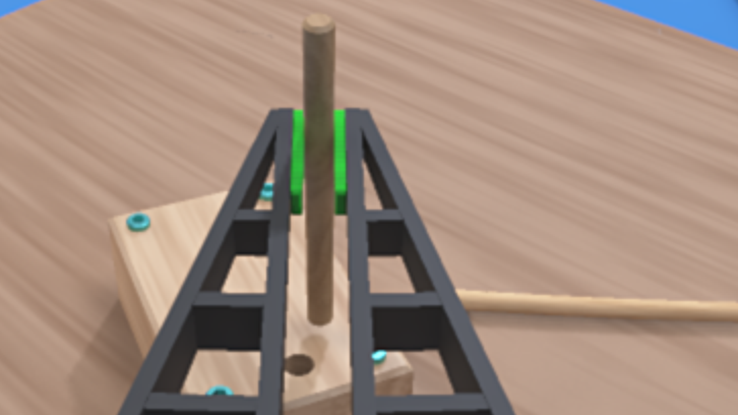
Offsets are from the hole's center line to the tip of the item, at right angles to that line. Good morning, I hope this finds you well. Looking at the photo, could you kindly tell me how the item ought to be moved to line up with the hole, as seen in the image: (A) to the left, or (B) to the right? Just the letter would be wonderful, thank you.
A
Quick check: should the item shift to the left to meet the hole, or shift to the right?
It should shift to the left.
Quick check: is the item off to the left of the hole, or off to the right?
It's off to the right.
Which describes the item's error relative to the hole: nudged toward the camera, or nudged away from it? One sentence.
It's nudged away from the camera.
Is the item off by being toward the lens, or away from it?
Away from the lens, 9.3 mm.
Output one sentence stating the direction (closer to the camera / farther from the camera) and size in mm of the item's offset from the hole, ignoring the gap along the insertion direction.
The item is 9.3 mm farther from the camera.
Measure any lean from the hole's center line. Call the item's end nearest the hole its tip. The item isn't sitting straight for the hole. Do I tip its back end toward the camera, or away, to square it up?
Away
